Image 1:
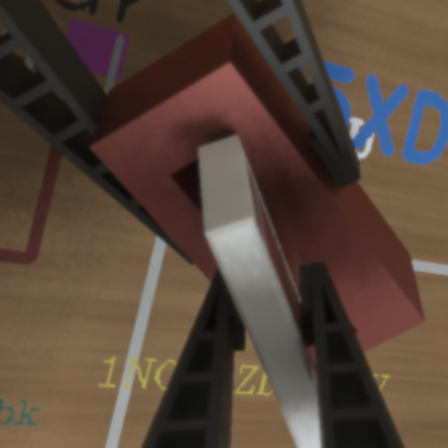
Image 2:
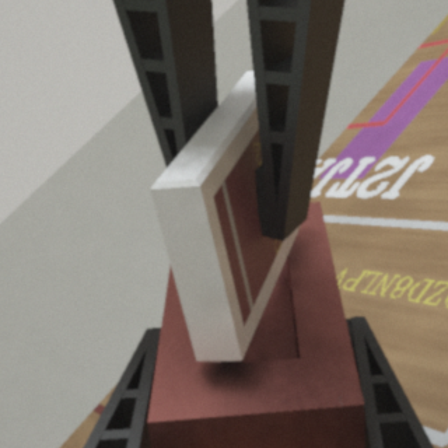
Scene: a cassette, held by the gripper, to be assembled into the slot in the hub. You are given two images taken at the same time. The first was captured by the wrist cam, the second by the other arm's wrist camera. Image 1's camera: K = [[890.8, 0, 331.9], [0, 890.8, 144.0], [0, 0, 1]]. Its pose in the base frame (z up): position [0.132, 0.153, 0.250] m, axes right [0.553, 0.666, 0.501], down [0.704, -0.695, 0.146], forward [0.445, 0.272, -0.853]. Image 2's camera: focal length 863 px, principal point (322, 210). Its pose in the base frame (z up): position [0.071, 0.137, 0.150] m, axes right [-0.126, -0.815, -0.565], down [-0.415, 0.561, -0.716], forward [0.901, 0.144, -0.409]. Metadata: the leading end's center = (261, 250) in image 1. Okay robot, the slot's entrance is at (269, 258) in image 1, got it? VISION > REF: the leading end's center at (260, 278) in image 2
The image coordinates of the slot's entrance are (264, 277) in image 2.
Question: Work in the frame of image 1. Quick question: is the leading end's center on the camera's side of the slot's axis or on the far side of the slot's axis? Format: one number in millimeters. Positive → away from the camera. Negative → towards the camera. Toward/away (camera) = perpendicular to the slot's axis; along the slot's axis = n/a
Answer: -4.3
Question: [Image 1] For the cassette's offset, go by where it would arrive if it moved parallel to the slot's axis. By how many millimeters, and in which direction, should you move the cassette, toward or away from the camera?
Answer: 4.3 mm away from the camera
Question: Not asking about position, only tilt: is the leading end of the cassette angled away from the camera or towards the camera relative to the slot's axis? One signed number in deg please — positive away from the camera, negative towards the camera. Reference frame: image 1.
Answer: 4
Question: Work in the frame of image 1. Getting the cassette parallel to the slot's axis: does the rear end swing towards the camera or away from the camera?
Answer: away
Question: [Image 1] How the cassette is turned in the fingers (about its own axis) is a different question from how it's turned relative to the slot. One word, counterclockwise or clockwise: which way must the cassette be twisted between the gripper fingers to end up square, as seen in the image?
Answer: clockwise
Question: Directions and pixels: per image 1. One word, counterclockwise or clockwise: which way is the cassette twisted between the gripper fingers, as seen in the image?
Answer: counterclockwise
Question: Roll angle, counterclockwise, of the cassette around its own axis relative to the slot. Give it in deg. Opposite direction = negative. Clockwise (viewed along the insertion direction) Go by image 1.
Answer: -16
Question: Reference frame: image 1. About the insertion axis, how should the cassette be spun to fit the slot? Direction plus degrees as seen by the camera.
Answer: CCW 16°
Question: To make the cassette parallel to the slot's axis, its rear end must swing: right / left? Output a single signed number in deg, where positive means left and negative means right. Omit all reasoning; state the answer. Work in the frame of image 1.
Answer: 6
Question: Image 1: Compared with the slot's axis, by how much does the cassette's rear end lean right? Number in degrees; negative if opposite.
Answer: 6
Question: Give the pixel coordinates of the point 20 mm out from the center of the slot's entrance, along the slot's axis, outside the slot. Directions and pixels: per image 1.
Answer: (269, 315)
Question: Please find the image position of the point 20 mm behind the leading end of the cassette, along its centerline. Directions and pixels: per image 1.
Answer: (270, 302)
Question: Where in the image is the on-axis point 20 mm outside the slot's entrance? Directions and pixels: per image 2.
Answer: (258, 193)
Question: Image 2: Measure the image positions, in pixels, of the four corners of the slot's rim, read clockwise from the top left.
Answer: (238, 218), (283, 215), (300, 358), (239, 363)
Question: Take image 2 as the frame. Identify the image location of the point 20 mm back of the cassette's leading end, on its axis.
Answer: (241, 192)
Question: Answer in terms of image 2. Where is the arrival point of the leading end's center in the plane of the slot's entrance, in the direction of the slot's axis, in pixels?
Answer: (261, 288)
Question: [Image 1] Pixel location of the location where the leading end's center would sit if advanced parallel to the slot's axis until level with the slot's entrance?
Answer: (261, 243)
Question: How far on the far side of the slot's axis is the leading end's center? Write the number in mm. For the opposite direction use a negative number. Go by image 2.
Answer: -4.6
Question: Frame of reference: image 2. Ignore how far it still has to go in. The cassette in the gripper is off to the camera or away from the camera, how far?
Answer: To the camera, 4.6 mm.
